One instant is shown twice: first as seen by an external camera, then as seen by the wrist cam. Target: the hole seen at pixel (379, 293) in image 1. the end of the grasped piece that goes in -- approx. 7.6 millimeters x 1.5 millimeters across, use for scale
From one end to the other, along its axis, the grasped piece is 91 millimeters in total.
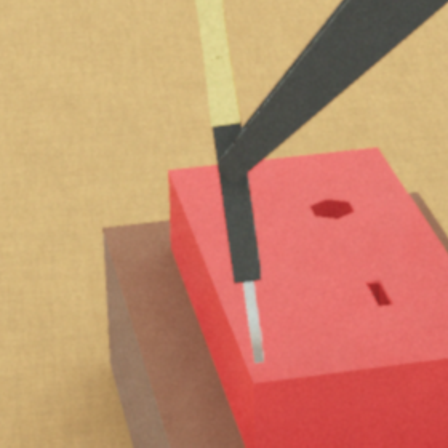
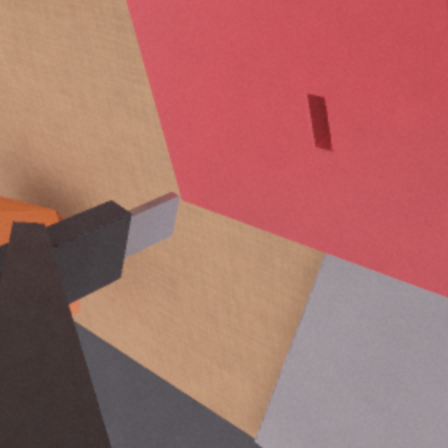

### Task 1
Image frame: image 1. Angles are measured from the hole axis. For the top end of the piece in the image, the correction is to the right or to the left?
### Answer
right
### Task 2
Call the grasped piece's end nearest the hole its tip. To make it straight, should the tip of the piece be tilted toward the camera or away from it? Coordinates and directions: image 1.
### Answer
The tip should be tilted 20° away from the camera.
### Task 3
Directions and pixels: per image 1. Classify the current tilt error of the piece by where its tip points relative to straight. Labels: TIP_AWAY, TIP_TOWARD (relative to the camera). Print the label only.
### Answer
TIP_TOWARD
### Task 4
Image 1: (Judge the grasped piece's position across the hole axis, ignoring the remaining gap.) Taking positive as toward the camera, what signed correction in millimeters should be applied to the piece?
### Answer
-27.6 mm
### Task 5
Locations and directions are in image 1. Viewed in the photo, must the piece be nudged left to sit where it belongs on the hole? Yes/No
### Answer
No
